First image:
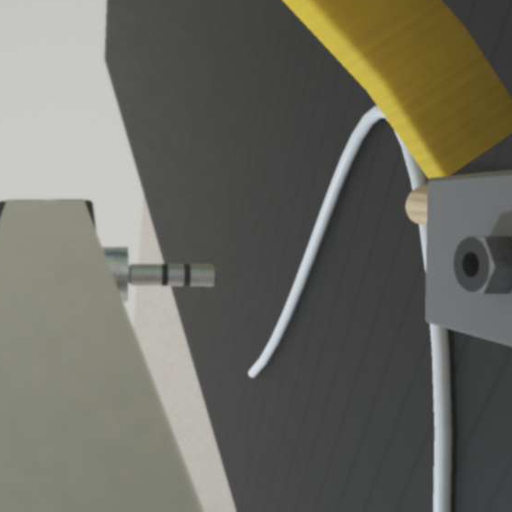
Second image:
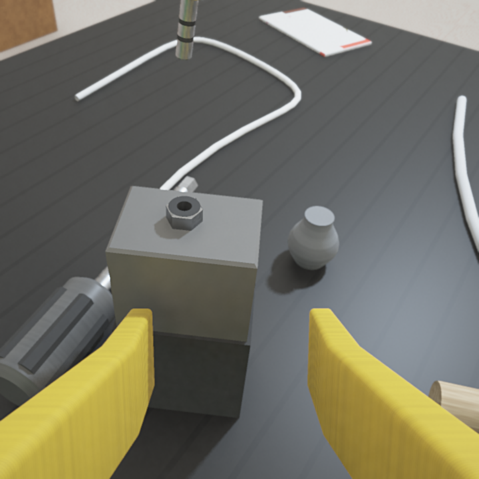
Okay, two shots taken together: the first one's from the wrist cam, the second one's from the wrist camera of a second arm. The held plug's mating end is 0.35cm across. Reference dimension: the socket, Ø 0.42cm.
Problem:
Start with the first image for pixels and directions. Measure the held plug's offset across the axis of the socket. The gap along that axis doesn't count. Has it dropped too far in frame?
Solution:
Yes
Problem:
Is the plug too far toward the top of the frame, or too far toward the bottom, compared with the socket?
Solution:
Too far toward the bottom
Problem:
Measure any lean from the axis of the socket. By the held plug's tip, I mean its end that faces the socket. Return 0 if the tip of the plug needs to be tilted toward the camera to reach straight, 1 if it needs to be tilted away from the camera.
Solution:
1
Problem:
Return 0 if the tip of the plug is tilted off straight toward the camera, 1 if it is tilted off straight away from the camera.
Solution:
0
